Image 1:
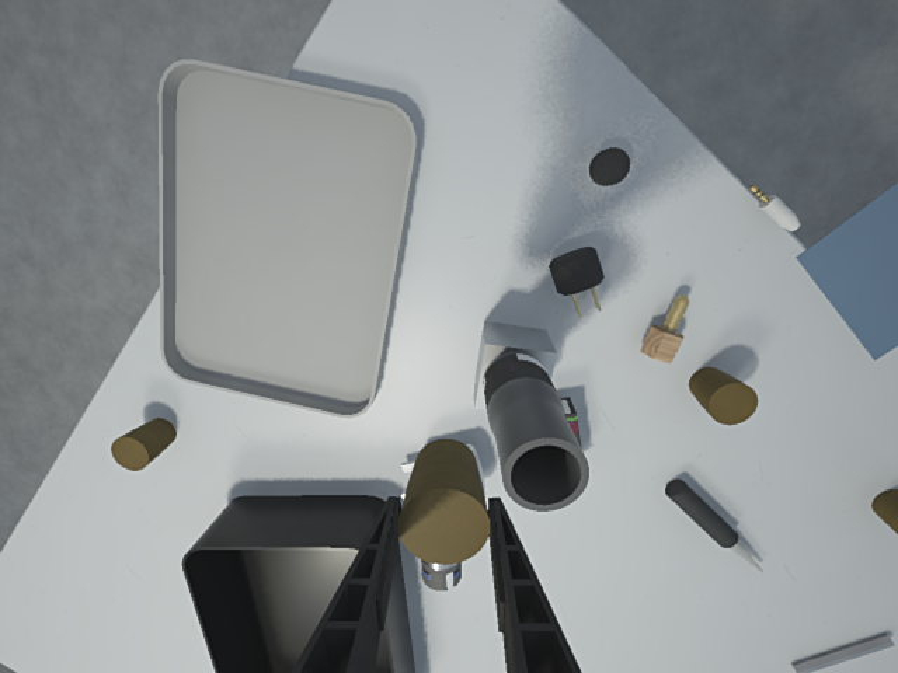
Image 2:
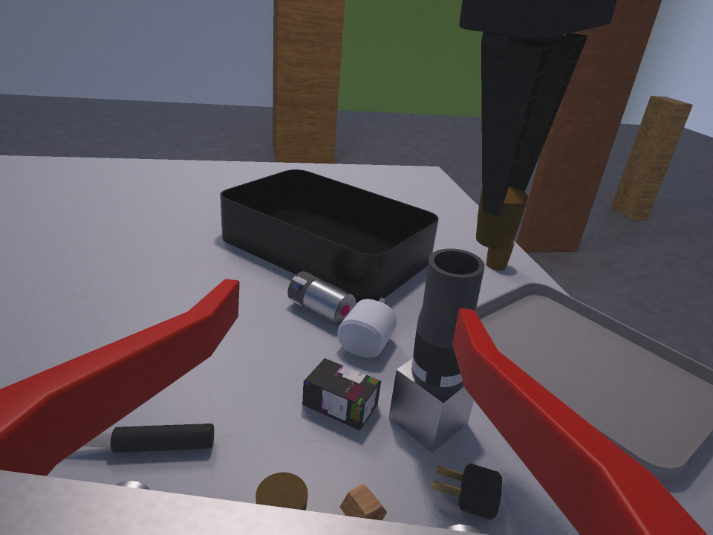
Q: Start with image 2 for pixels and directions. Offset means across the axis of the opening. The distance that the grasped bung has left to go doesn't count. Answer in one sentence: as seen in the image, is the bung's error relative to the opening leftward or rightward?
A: Its error is rightward.
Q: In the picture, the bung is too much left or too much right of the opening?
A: Too much right
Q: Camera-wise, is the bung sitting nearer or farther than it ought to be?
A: farther
